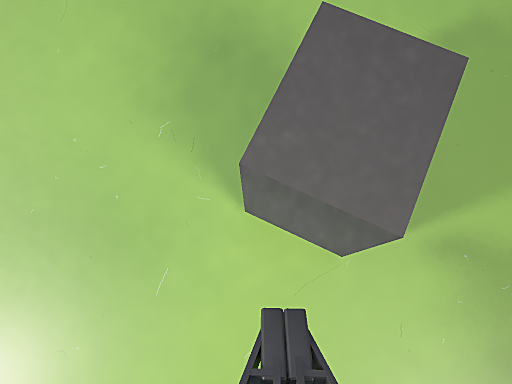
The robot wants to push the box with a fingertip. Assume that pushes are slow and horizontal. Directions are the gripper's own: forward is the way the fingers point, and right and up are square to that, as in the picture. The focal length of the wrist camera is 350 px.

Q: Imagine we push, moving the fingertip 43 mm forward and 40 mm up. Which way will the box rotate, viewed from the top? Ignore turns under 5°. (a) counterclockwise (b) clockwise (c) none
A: b

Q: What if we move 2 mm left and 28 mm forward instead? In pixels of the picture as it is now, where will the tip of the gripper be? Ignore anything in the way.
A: [273, 259]

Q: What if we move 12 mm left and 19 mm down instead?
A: [247, 349]

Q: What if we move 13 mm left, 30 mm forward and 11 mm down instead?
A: [246, 275]
